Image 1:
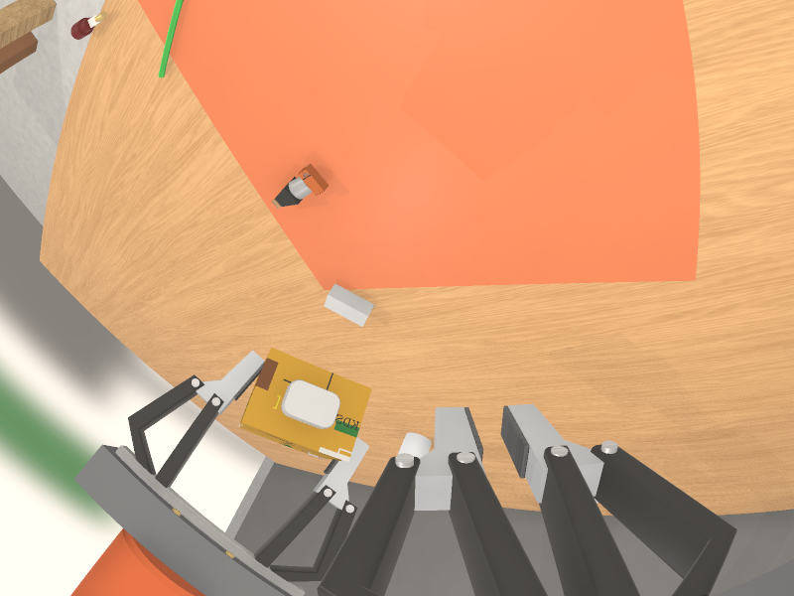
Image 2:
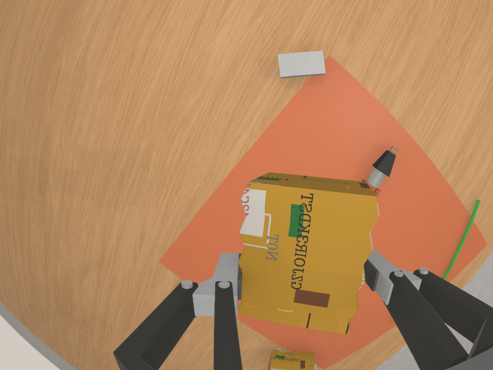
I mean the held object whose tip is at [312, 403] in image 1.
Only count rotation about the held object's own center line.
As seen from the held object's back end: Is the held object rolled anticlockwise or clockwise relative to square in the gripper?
clockwise
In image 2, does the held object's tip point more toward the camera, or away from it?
away
